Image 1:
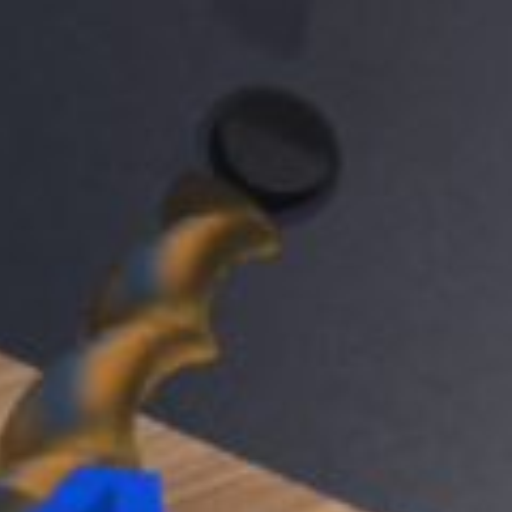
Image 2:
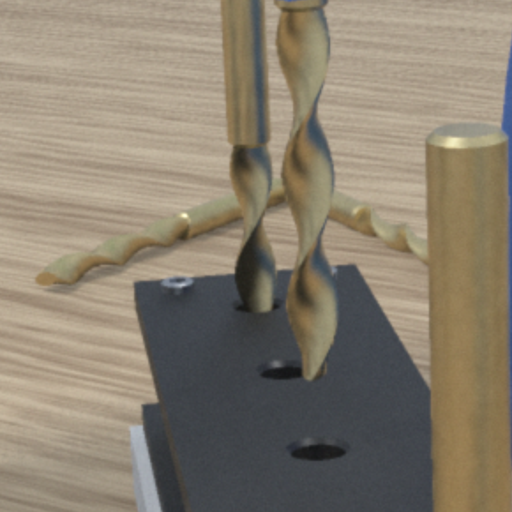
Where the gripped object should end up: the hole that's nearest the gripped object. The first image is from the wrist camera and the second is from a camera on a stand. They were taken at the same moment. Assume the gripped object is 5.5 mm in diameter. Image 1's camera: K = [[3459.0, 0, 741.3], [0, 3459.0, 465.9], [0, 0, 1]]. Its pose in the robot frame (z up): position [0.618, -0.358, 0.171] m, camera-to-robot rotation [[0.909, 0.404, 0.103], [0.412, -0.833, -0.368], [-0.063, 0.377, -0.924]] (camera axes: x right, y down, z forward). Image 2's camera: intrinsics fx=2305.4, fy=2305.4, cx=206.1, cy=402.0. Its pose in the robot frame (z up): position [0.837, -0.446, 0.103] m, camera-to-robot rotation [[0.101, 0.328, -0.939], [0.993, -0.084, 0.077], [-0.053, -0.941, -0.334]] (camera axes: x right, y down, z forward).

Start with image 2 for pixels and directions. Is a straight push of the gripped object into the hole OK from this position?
Yes. It's lined up and straight, so push it straight in.
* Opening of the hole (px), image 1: [266, 158]
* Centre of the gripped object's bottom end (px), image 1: [227, 213]
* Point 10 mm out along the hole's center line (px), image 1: [224, 223]
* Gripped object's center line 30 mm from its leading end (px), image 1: [66, 461]
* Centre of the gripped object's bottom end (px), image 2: [314, 372]
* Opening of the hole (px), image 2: [318, 448]
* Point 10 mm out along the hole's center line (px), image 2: [314, 360]
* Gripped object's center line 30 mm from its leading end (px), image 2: [304, 91]
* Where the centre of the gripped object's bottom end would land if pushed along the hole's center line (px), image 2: [317, 448]
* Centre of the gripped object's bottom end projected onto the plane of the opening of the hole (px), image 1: [263, 157]
